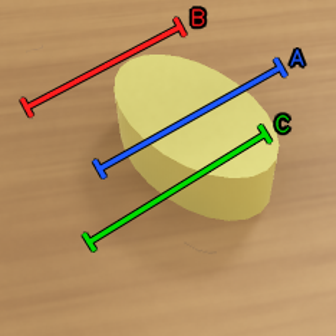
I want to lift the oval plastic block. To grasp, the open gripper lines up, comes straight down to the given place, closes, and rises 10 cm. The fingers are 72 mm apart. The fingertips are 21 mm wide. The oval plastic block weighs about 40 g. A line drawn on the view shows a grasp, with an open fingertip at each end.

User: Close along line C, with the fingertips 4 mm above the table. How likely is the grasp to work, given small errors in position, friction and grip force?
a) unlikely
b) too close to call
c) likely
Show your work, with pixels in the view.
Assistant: Open fingertips: [89, 242] and [265, 134]
Way in: clear.
The fingers overlap it by 18 mm from their tips.
Width at the pads: 38 mm
Once gripped, the pads press on it head-on.
Weight: about 40 g
Center of mass: [192, 133], 11 mm horizontally from the middle of where it's gripped
The pads can hold that.
Answer: c
